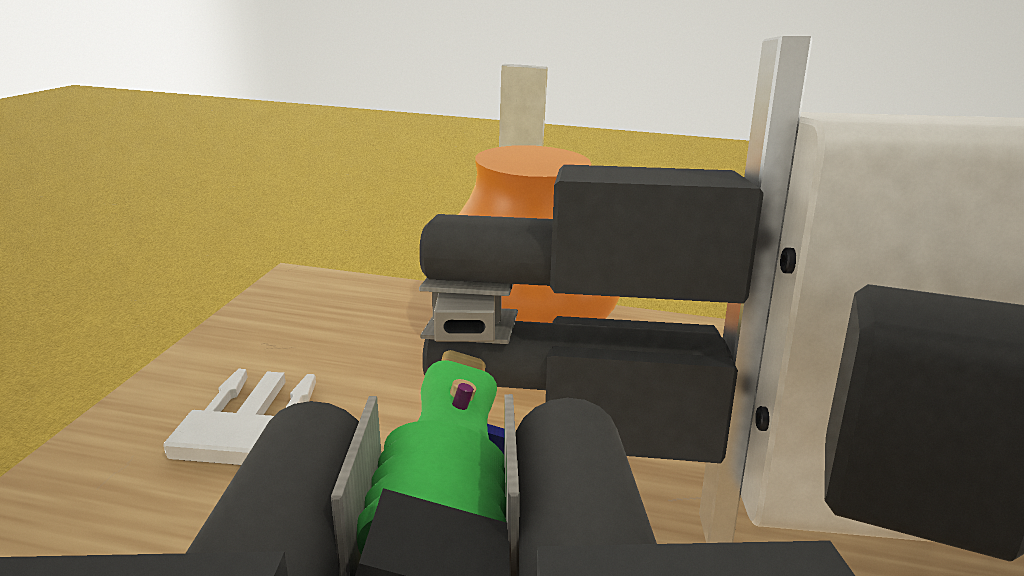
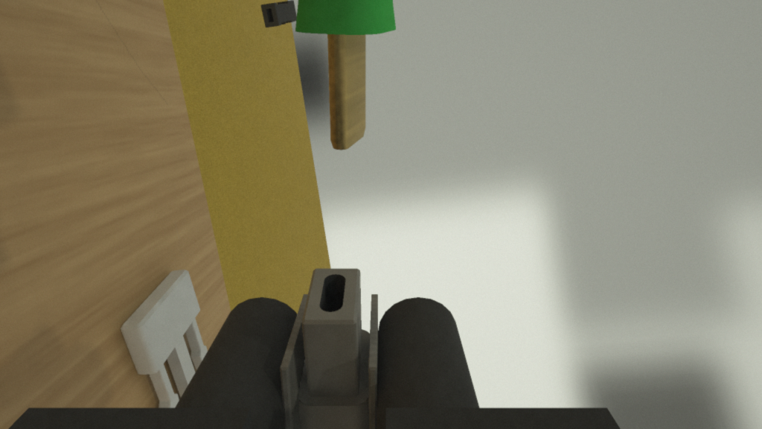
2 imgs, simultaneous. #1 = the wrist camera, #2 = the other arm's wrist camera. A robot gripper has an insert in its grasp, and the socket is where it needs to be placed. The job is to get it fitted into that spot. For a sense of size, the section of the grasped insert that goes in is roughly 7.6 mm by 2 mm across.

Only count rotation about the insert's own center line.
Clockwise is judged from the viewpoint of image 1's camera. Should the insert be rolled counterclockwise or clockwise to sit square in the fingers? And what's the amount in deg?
18° counterclockwise
